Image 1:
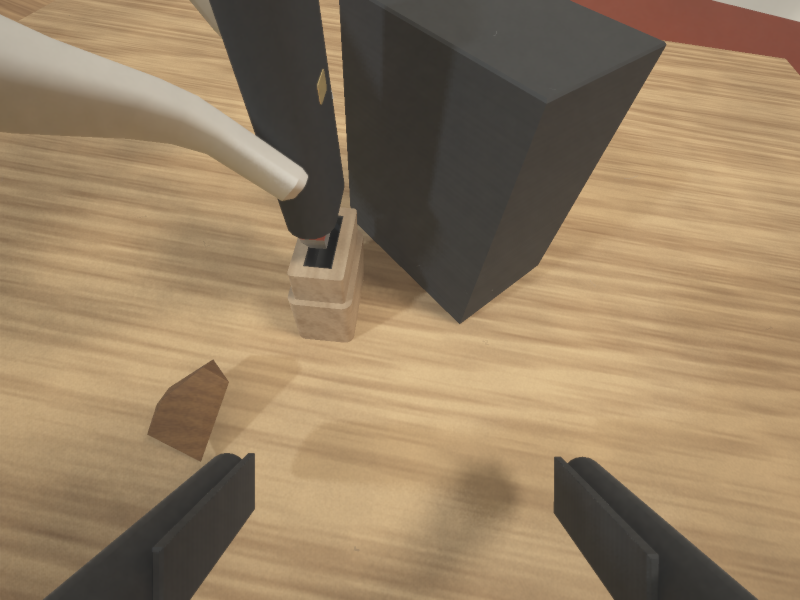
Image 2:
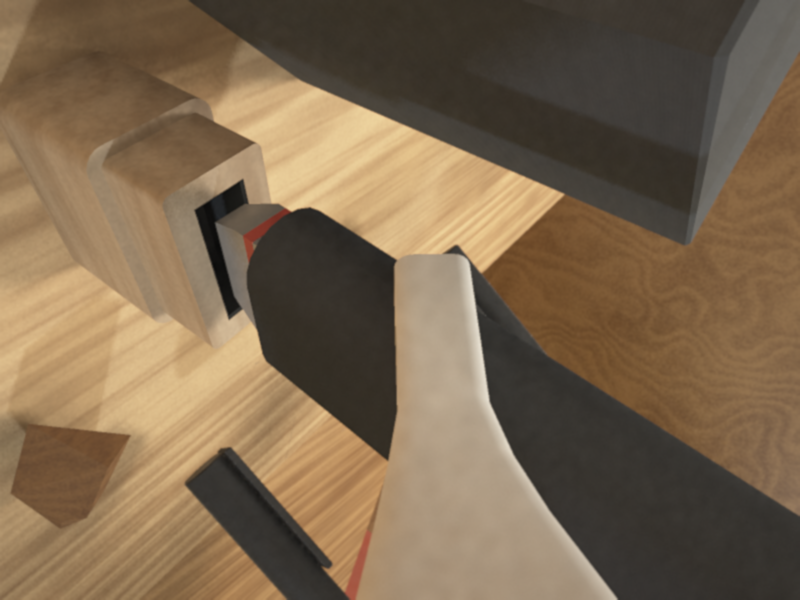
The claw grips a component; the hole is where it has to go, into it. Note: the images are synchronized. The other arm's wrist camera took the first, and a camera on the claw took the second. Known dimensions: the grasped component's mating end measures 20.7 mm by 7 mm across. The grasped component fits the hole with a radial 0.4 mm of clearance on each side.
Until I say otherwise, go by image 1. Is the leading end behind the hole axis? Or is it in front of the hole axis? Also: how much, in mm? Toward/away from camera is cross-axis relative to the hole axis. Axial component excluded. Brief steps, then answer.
Image 1: leading end at [322, 230], hole at [324, 239]
Image 2: leading end at [239, 252], hole at [235, 254]
Let g be the gap along the axis, d the offset away from image 1's camera, and s the offset to the right in image 1
s ≈ 0.0 mm
In image 1 it looks 3.0 mm out along the axis: 0.68 g + 0.73 d = 3.0
In image 2 it looks 0.3 mm out along the axis: 0.78 g - 0.61 d + 0.15 s = 0.3
Solving: g = 2.1 mm, d = 2.2 mm
Final answer: Behind, 2.2 mm
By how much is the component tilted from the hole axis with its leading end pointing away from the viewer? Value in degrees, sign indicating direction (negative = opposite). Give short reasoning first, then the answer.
Leading end at [322, 230]
50 mm back along its center line: [283, 57]
If it were straight, that would be at [297, 54]
The difference has a component of 2.4 px toward the viewer
At about 2.43 px/mm, that's 2.4 / 2.43 = 1.0 mm
Its tail end leans asin(1.0 / 50) = 1° that way, so its leading end points away from the viewer
Final answer: 1
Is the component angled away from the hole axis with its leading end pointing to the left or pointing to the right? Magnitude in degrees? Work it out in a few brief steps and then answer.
Leading end at [322, 230]
50 mm back along its center line: [283, 57]
If it were straight, that would be at [297, 54]
The difference has a component of 15.1 px to the left
At about 5.13 px/mm, that's 15.1 / 5.13 = 2.9 mm
Its tail end leans asin(2.9 / 50) = 3° that way, so its leading end points to the right
Final answer: Right, 3°
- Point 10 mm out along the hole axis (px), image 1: [320, 216]
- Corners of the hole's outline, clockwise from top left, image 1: [318, 214], [342, 216], [330, 267], [304, 265]
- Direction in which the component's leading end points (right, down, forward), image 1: [-0.01, 0.53, 0.85]
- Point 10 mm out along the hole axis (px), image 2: [284, 285]
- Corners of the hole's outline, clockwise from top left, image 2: [197, 210], [241, 182], [265, 289], [230, 317]
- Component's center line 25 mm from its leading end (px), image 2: [370, 348]
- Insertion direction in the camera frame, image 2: [-0.80, -0.46, 0.39]
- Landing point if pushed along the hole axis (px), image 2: [229, 246]
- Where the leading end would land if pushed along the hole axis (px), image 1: [323, 234]
